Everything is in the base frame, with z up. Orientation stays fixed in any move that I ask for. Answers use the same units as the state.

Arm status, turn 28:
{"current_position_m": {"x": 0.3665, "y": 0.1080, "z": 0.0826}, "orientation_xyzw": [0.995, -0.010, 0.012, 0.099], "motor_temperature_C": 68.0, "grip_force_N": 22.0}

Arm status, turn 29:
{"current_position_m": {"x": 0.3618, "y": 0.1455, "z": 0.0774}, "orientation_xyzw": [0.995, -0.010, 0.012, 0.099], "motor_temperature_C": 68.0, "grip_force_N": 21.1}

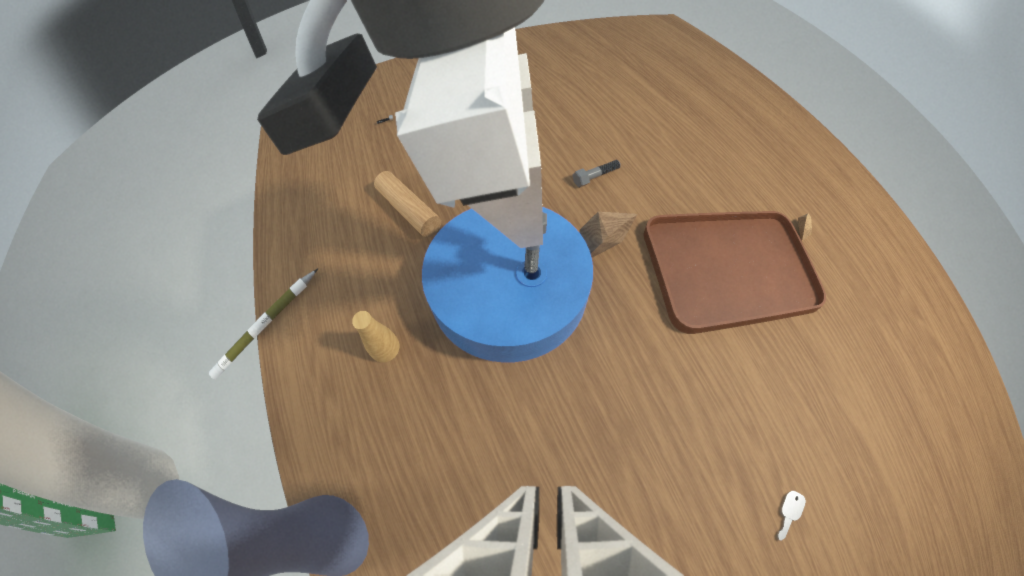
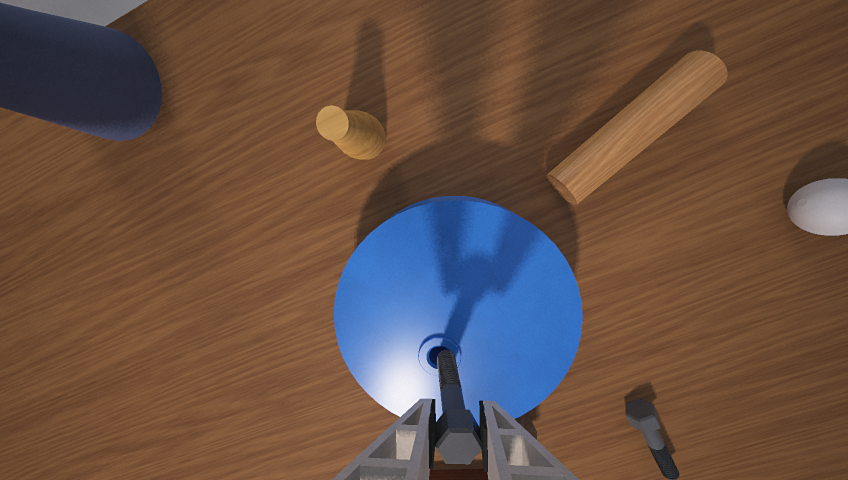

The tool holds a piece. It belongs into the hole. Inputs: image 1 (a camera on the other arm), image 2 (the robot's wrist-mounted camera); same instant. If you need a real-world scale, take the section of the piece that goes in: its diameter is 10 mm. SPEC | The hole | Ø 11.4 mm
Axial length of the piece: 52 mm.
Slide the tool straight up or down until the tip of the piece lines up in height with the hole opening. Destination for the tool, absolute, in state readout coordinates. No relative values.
{"x": 0.3618, "y": 0.1455, "z": 0.0768}
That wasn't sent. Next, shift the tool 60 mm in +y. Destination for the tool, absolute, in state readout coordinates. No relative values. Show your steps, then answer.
Now at {"x": 0.3618, "y": 0.1455, "z": 0.0774}
Move by {"x": 0.0000, "y": 0.0600, "z": 0.0000}
x: 0.3618 + 0.0000 = 0.3618
y: 0.1455 + 0.0600 = 0.2055
z: 0.0774 + 0.0000 = 0.0774
Final answer: {"x": 0.3618, "y": 0.2055, "z": 0.0774}
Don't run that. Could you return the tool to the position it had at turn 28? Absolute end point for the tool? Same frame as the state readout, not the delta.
{"x": 0.3665, "y": 0.1080, "z": 0.0826}
